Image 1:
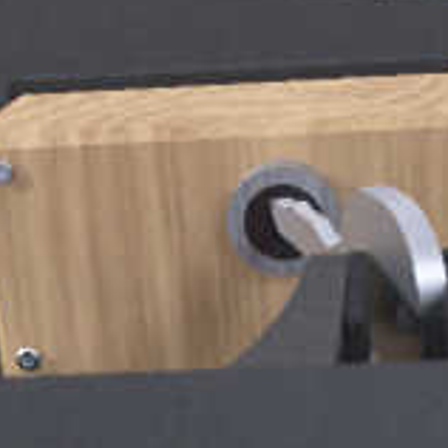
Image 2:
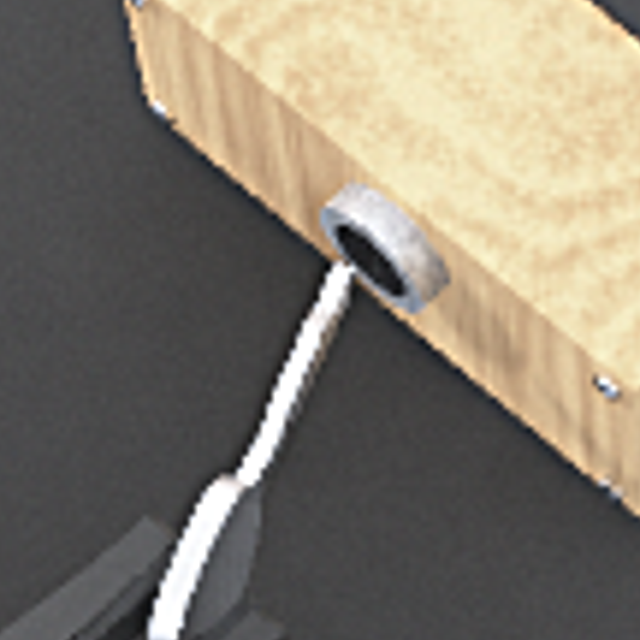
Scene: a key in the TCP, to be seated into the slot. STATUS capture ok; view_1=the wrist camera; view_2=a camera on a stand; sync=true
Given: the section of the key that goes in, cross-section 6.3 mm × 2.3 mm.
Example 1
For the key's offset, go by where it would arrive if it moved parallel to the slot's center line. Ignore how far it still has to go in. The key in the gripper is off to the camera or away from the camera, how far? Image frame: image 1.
To the camera, 4 mm.
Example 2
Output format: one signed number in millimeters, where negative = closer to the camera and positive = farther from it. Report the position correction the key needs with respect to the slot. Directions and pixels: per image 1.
4
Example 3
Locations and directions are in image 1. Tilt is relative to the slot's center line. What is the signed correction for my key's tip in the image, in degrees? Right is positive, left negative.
20.8°
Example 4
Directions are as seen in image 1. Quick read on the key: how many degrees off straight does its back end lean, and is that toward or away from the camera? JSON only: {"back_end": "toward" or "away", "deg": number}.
{"back_end": "toward", "deg": 7.2}
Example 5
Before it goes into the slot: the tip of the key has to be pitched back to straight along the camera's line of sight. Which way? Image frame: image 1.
Toward the lens
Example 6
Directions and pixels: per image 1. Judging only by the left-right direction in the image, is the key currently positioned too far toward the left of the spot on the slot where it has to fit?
Yes
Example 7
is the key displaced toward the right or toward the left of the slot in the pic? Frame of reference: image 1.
toward the left
